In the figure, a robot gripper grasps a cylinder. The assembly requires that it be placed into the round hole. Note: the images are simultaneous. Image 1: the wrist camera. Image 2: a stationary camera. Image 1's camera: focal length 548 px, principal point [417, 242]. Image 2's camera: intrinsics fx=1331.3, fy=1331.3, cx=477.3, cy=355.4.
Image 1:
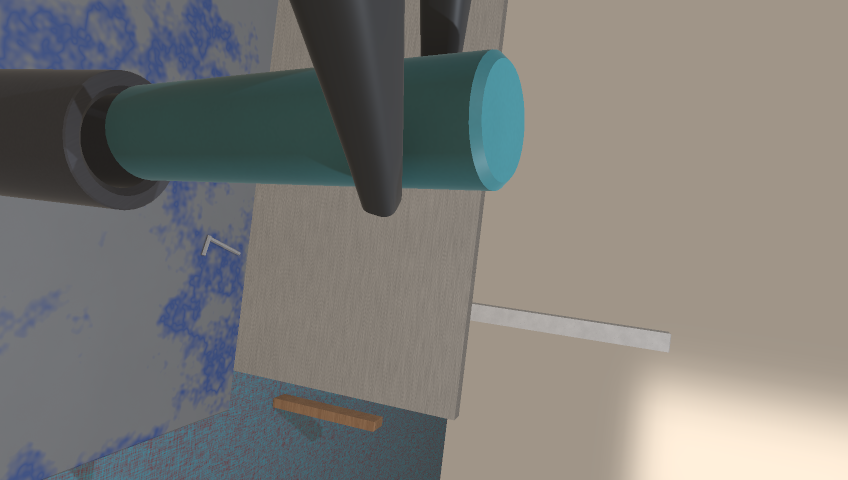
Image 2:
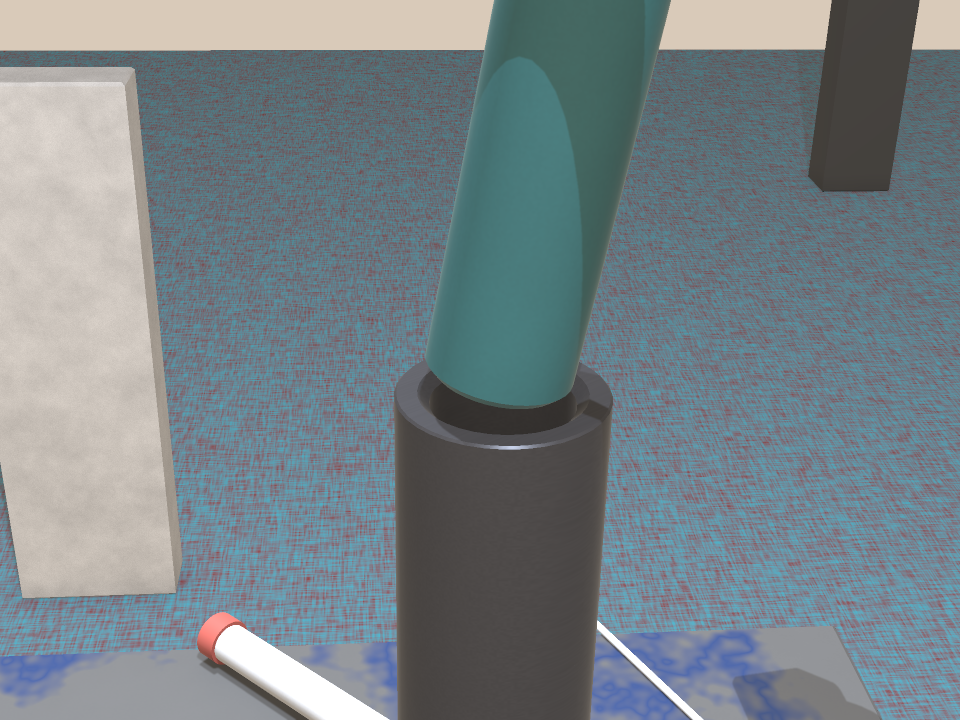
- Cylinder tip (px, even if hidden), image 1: [147, 133]
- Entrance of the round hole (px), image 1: [128, 141]
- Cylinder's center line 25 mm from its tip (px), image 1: [211, 131]
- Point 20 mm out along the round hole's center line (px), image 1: [188, 145]
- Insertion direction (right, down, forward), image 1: [-0.94, -0.11, 0.33]
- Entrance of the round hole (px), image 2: [503, 392]
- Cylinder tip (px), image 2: [497, 375]
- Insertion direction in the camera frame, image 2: [-0.02, 0.90, 0.44]
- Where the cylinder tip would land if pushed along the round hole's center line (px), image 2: [497, 400]
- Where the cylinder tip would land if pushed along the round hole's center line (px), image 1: [133, 132]
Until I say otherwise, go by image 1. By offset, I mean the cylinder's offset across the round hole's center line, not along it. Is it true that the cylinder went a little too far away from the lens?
Yes
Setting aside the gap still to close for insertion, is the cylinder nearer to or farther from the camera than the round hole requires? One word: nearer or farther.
farther
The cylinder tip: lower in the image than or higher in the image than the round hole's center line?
Higher
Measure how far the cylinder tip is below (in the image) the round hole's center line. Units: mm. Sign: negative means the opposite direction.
-2.5
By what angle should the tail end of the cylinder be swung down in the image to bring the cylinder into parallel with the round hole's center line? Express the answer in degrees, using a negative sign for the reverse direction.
3
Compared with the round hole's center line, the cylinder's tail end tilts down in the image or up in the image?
Up
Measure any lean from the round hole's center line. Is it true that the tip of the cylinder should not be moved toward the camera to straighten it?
No
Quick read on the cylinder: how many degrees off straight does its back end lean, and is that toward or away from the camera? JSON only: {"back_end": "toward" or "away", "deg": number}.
{"back_end": "toward", "deg": 9}
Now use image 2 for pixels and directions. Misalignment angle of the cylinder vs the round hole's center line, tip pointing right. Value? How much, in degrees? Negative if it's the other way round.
-10
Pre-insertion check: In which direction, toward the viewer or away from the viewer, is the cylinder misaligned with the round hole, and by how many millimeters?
Toward the viewer, 2.9 mm
